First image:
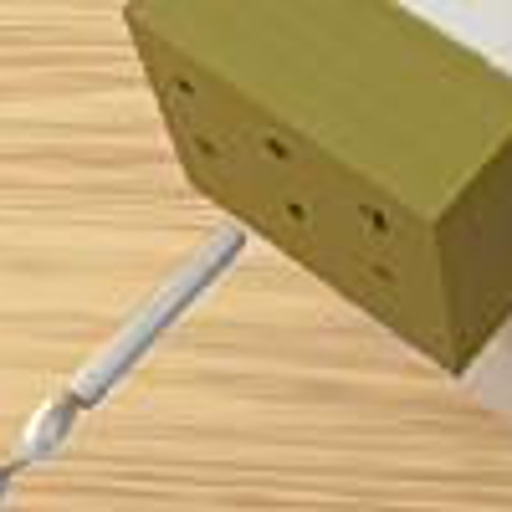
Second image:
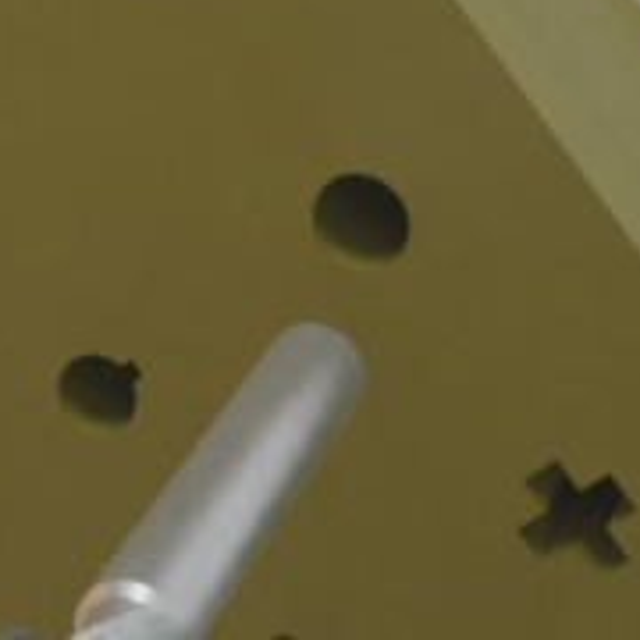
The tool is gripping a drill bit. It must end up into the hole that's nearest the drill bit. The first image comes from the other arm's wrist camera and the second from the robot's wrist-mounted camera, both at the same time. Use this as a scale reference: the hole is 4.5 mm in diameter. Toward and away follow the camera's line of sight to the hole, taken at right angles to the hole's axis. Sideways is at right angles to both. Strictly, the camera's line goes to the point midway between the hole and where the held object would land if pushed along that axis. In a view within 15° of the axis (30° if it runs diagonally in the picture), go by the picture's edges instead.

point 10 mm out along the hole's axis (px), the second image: (301, 301)
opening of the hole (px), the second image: (360, 221)
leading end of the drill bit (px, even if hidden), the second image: (318, 369)
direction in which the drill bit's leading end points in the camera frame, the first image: [0.60, -0.66, 0.46]
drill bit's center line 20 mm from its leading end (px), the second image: (178, 567)
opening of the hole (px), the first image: (280, 152)
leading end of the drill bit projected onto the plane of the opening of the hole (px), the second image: (382, 278)

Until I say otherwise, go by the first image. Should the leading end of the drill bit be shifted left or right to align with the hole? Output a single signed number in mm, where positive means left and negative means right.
2.6

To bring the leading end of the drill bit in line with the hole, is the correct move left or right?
left
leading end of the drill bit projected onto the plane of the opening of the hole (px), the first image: (296, 165)
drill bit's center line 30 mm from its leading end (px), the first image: (50, 424)
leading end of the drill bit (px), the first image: (234, 230)
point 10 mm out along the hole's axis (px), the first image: (223, 210)
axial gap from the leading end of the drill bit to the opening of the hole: 11.0 mm
